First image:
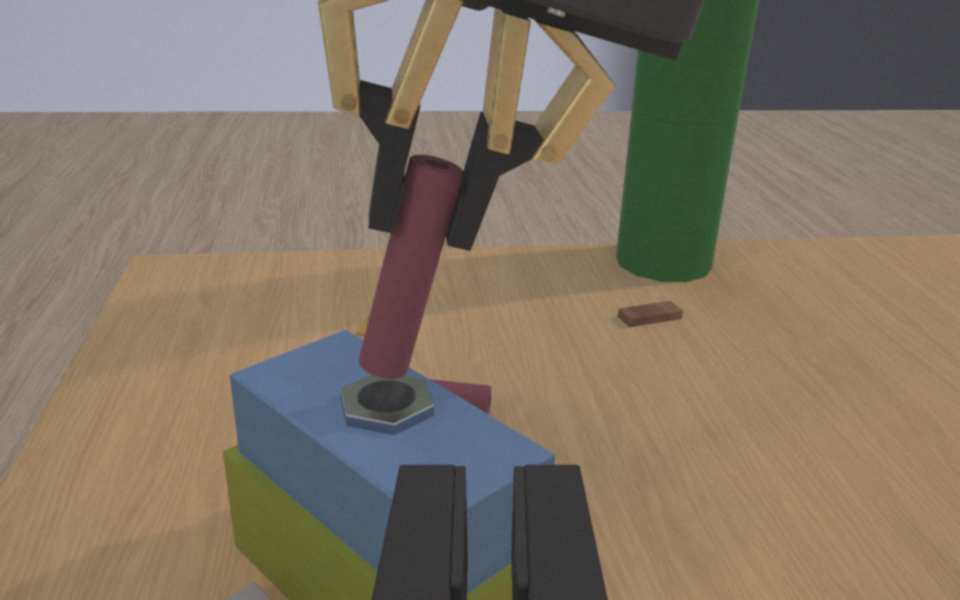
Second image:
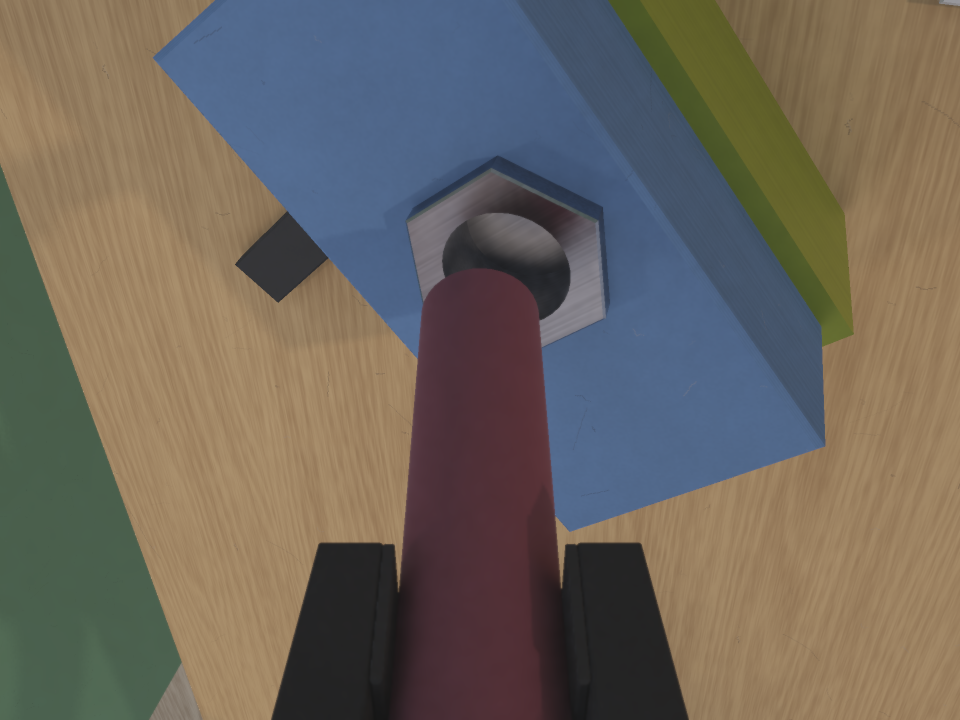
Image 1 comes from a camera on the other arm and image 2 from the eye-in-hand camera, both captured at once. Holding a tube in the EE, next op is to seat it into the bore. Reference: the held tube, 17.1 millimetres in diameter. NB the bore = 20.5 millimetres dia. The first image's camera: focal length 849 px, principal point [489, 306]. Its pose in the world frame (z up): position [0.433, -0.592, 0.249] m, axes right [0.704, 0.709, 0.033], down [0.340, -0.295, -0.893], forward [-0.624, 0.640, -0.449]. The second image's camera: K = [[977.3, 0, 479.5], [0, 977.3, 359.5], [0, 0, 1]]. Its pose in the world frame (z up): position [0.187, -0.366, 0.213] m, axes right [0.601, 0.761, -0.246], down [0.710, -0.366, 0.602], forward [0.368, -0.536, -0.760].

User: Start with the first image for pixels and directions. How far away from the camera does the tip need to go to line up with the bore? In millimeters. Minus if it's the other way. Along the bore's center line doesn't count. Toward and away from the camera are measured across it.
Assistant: 0.2
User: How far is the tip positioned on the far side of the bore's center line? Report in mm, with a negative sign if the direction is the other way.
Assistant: -0.2
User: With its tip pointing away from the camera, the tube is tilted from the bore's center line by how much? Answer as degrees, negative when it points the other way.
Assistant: -0.1
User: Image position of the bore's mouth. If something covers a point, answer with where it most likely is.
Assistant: [386, 395]
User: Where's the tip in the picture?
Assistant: [383, 365]
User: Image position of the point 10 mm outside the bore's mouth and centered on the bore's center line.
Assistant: [386, 371]
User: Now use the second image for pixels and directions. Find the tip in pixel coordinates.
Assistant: [480, 317]
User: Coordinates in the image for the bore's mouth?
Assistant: [505, 271]
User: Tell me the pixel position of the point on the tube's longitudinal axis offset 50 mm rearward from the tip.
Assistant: [480, 594]
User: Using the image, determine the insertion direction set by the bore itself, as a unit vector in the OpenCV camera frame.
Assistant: [0.25, -0.60, 0.76]
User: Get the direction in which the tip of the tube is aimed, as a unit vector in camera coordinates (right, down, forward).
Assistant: [0.00, -0.62, 0.79]
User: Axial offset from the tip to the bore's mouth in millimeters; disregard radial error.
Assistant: 12.6 mm
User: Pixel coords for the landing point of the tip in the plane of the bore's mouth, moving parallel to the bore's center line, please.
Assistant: [499, 271]
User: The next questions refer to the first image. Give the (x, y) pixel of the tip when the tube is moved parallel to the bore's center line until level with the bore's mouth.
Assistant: [384, 396]
